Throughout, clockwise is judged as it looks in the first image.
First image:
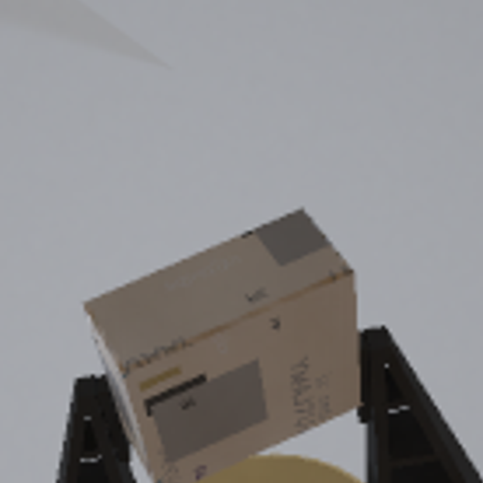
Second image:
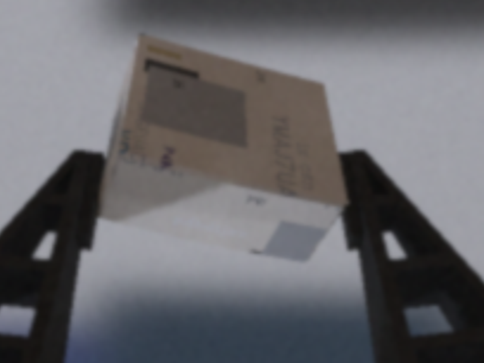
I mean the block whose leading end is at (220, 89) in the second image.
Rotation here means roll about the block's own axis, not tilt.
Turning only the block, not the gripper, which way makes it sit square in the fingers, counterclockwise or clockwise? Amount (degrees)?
clockwise, 19 deg
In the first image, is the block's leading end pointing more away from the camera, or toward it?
toward
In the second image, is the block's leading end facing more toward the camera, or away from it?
away
